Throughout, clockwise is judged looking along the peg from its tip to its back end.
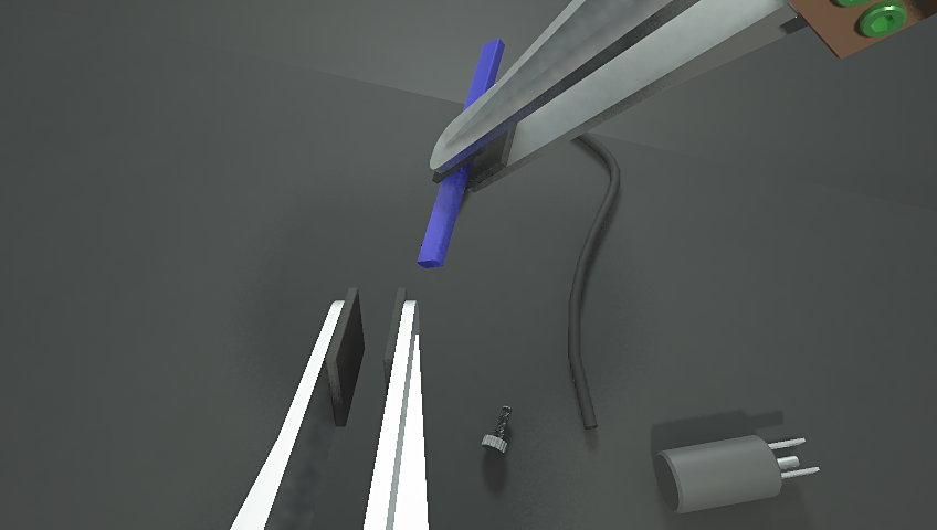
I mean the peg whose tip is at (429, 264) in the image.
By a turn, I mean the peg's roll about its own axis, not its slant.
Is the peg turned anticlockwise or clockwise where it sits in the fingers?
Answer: clockwise
